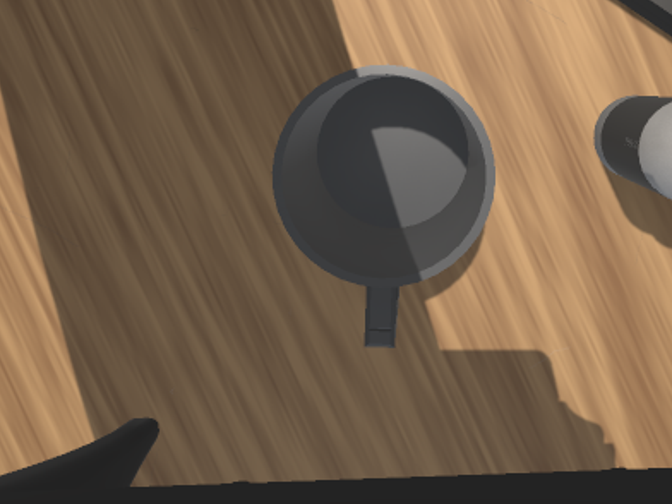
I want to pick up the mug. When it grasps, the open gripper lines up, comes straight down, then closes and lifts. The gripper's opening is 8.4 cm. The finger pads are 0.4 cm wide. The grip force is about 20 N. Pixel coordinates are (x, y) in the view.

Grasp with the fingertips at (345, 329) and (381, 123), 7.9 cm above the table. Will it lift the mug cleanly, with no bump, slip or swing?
Yes.
